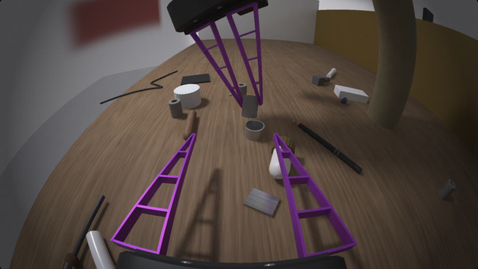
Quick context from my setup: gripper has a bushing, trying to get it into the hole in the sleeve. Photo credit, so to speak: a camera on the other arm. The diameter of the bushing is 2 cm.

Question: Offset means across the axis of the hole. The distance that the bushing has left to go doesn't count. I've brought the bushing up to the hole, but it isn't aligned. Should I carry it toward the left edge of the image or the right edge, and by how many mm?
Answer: The right edge, 8 mm

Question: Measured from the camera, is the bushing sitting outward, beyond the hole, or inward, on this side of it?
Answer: Outward

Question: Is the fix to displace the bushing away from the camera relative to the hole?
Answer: No

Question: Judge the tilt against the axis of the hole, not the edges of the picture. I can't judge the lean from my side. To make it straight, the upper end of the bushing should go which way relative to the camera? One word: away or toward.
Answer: toward

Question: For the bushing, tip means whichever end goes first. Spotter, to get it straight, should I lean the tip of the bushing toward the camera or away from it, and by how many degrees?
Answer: Away from the camera, 21°
